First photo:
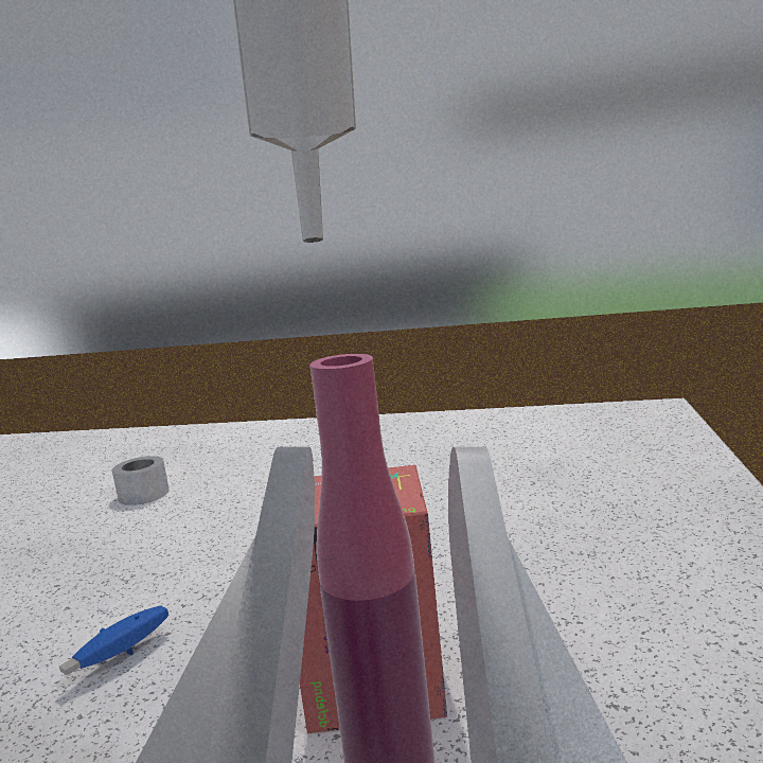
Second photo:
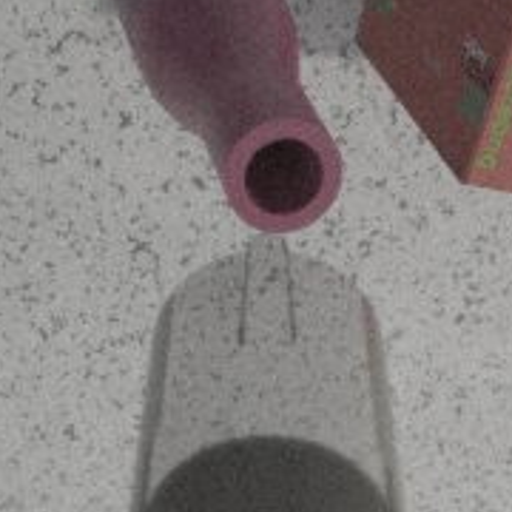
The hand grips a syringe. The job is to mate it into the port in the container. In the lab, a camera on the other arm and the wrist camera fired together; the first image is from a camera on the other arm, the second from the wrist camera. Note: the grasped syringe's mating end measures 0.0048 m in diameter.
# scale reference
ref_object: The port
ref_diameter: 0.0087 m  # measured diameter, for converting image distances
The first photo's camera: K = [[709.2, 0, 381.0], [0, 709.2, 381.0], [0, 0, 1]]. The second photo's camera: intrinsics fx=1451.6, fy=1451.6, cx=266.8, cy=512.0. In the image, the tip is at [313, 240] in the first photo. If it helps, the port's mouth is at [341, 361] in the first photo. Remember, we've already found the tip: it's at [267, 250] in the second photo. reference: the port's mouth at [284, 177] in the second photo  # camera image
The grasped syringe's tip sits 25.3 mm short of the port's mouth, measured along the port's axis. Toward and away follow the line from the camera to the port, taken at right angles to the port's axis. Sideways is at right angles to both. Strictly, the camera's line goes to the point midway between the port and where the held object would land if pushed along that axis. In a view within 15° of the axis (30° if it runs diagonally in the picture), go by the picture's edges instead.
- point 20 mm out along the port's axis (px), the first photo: [329, 263]
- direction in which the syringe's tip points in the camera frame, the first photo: [0.05, 0.91, 0.42]
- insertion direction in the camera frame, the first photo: [0.10, 0.96, 0.24]
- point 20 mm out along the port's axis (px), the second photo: [325, 258]
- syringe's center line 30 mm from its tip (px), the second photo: [267, 427]
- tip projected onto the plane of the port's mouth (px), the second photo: [221, 145]
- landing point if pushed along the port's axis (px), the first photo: [329, 370]
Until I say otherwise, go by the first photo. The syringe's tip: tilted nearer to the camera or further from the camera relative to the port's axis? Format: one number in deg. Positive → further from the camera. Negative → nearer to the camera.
11
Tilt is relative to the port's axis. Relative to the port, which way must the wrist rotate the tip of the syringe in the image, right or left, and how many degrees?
Right, 2 degrees
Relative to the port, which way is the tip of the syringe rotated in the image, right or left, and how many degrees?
Left, 2 degrees
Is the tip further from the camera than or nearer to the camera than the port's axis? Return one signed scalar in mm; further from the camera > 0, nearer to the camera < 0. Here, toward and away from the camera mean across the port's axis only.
-7
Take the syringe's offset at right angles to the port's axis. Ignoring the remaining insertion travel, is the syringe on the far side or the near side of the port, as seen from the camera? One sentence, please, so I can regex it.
It is on the near side.
